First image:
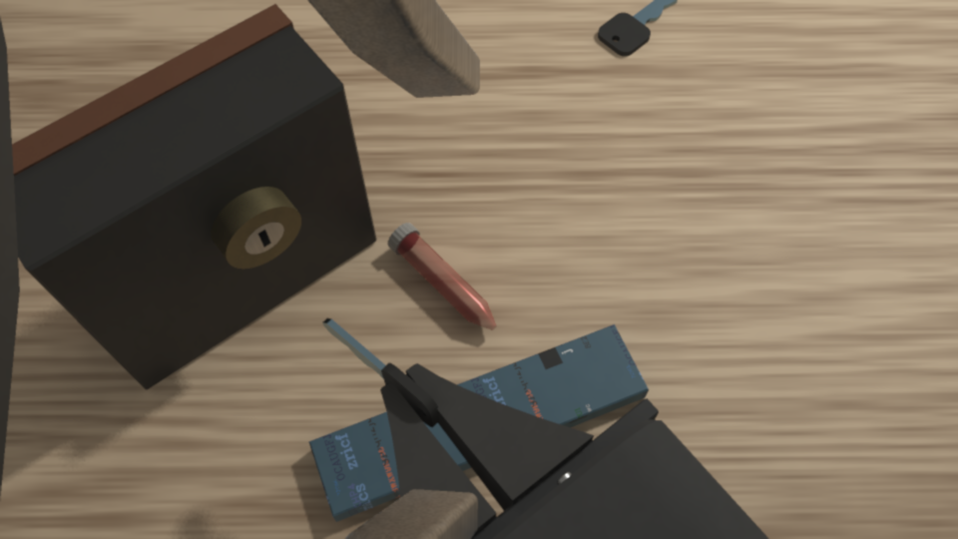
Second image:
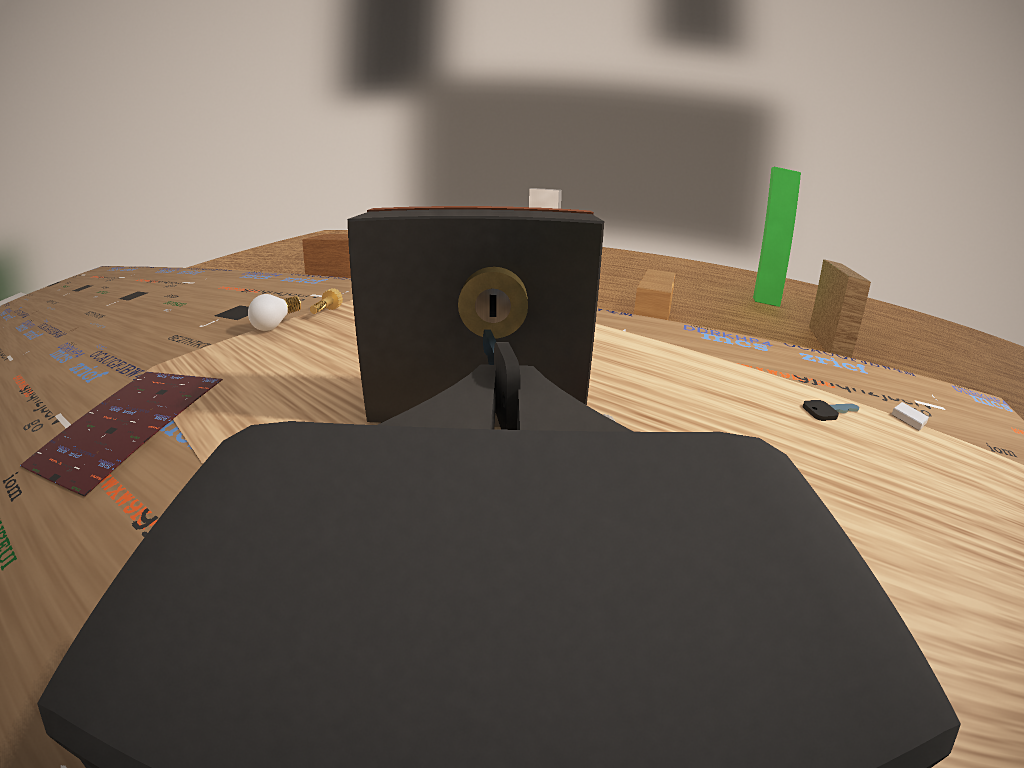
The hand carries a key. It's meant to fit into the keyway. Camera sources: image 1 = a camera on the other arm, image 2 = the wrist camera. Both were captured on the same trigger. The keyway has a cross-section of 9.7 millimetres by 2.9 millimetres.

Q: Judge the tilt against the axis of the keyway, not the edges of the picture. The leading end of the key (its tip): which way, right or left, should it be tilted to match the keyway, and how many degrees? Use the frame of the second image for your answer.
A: Right, 10°
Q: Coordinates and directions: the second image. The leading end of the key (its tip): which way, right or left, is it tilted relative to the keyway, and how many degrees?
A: Left, 10°
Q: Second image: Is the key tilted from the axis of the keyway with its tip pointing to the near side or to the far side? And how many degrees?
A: 3° to the far side
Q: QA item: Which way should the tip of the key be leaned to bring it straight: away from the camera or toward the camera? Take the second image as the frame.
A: The tip should be leaned 3° toward the camera.
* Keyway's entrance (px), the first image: (264, 238)
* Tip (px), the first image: (325, 321)
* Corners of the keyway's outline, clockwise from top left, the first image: (257, 233), (265, 228), (271, 243), (264, 247)
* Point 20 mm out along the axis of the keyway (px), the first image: (295, 279)
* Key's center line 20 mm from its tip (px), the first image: (368, 359)
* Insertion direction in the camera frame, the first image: [-0.61, -0.70, 0.37]
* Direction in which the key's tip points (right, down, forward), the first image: [-0.75, -0.57, 0.34]
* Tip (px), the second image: (486, 339)
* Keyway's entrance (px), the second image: (492, 305)
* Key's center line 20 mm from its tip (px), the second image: (495, 361)
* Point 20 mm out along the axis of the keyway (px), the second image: (490, 321)
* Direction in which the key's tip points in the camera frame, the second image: [-0.18, -0.42, 0.89]
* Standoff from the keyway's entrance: 39.3 mm
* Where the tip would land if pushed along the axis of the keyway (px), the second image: (491, 305)
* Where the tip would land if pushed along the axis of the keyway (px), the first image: (262, 239)
